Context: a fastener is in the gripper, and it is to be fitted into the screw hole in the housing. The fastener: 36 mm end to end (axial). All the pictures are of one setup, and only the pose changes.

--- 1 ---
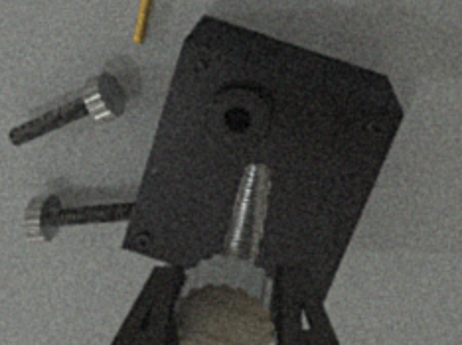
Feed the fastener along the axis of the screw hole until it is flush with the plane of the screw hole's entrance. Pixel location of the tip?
(265, 126)

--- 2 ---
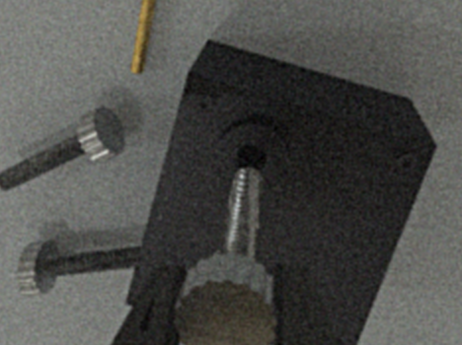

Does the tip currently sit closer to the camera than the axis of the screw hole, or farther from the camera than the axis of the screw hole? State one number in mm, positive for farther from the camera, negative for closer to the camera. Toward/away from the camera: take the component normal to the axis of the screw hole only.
0.0

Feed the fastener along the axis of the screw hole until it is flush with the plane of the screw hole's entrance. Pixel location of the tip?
(251, 160)

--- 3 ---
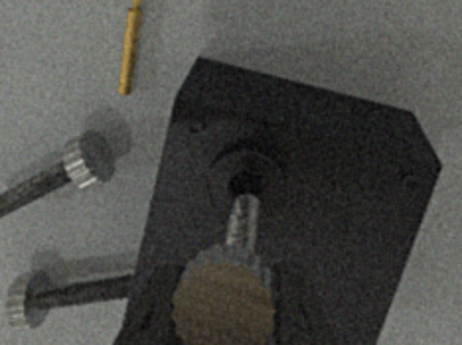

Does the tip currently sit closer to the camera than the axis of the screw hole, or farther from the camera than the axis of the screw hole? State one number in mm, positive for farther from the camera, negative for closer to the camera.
3.6

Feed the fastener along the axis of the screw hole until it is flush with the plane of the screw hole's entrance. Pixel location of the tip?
(248, 203)

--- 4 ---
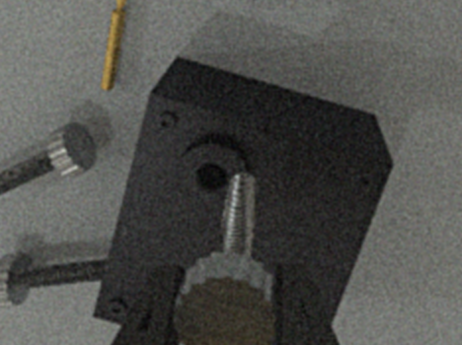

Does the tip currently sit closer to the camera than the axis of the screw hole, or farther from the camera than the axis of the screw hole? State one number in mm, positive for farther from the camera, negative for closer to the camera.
-5.9

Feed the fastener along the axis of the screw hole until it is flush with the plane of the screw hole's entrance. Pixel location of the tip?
(247, 162)

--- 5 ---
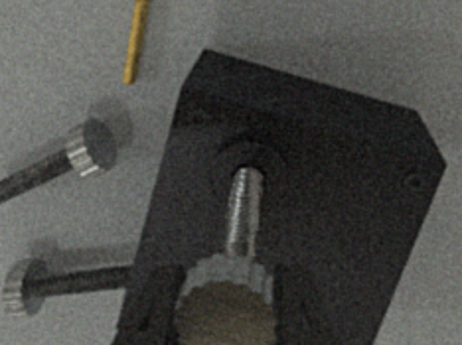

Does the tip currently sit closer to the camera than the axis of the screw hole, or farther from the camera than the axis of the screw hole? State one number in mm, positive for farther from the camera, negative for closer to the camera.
-0.3

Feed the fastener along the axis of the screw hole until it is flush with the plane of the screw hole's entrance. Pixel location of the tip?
(248, 178)

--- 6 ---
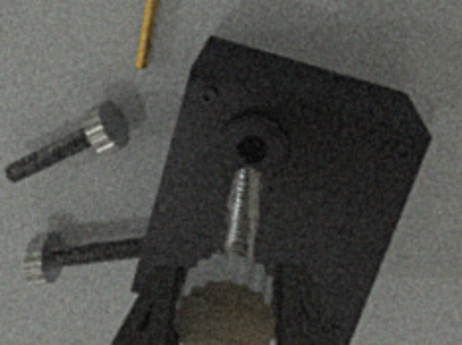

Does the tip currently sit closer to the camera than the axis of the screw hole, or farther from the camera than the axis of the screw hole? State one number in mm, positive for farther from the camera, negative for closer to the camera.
0.0

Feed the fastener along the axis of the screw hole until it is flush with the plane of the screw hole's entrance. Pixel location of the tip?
(252, 151)

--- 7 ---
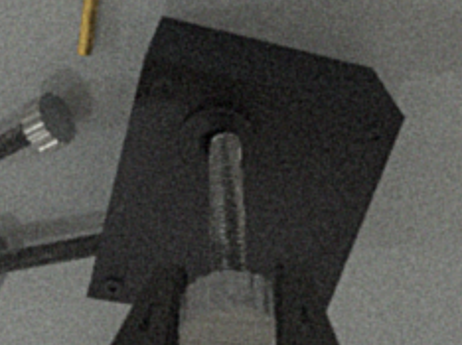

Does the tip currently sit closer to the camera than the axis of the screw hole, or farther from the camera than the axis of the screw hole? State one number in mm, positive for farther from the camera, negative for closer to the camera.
-3.1

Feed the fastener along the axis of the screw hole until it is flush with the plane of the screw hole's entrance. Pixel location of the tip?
(225, 131)

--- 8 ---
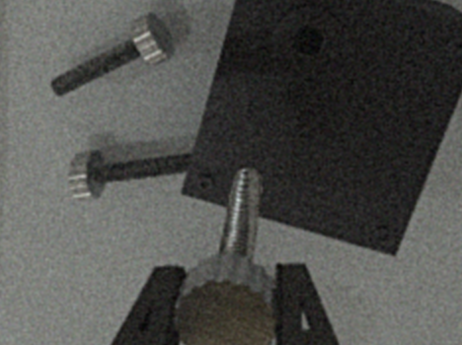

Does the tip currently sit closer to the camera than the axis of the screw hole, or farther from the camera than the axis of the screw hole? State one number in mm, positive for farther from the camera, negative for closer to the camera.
25.4

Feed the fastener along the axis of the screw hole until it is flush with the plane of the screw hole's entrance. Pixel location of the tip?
(254, 139)
